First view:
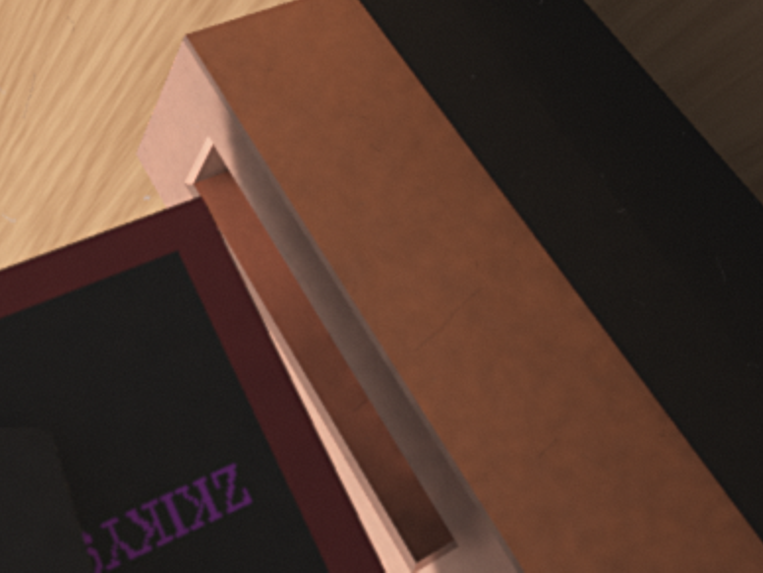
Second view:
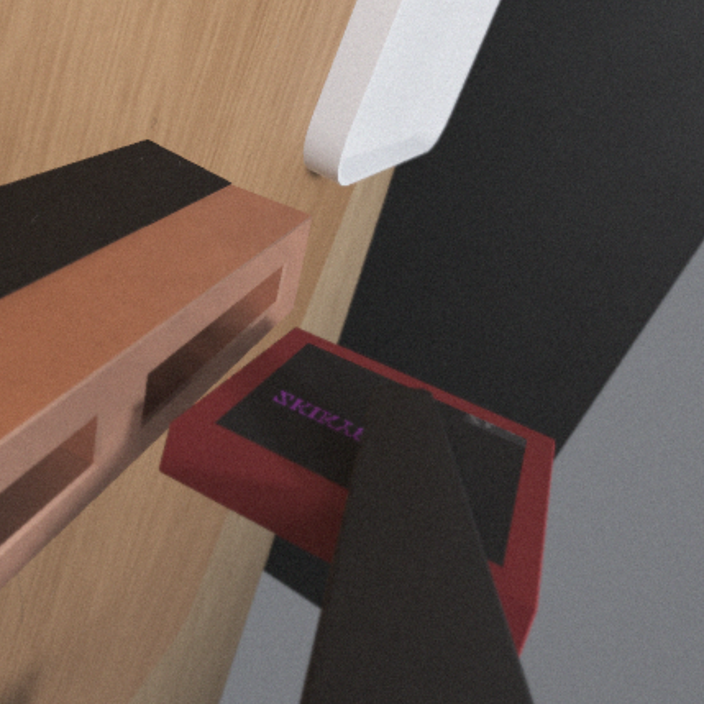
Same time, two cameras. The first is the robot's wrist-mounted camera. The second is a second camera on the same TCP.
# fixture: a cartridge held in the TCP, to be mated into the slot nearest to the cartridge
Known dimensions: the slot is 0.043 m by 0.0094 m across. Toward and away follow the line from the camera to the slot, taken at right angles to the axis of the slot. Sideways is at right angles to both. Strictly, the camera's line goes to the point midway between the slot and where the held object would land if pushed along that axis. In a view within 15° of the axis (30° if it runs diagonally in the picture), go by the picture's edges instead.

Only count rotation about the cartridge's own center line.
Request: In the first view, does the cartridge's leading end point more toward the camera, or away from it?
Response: Away
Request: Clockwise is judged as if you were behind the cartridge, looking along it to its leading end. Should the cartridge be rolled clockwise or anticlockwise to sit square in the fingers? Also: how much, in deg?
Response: Anticlockwise, 28°
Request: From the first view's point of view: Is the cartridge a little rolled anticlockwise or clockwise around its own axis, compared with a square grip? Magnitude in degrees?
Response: Clockwise, 28°
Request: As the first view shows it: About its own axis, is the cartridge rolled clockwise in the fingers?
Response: Yes
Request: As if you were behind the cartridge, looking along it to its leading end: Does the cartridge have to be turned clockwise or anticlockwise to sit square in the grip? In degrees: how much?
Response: Anticlockwise, 28°
